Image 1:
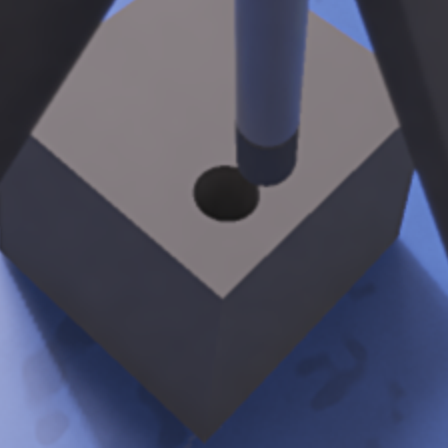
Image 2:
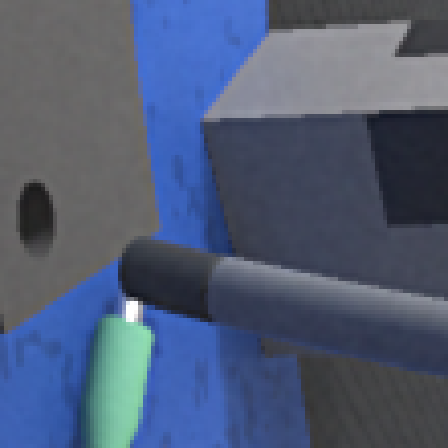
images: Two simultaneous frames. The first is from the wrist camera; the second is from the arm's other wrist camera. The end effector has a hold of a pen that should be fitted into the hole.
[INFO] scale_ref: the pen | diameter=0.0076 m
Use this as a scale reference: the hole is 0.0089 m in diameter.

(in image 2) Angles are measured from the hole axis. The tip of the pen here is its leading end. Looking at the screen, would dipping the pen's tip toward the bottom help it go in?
Yes

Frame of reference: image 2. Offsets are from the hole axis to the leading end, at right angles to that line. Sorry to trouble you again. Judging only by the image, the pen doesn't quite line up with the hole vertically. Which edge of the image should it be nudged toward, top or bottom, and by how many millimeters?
Top, 6 mm

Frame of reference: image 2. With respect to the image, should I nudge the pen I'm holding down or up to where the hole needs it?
up

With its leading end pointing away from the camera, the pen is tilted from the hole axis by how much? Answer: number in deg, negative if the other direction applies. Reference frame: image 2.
13.0

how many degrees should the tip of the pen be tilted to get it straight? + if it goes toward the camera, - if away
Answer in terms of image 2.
+13.0°

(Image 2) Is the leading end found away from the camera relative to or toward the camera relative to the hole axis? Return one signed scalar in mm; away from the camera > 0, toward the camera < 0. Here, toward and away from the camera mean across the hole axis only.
1

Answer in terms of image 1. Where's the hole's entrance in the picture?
(226, 193)

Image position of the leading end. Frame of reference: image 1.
(266, 159)

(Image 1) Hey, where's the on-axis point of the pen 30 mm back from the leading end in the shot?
(269, 52)

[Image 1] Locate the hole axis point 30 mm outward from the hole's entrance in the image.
(244, 36)

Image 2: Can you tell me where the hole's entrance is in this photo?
(36, 220)

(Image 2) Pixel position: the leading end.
(133, 268)

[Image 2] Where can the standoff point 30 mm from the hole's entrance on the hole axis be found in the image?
(266, 215)

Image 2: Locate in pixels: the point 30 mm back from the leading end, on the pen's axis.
(353, 320)

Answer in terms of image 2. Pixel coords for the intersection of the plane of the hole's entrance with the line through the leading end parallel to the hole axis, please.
(44, 268)

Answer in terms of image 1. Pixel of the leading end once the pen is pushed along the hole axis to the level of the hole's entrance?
(257, 219)
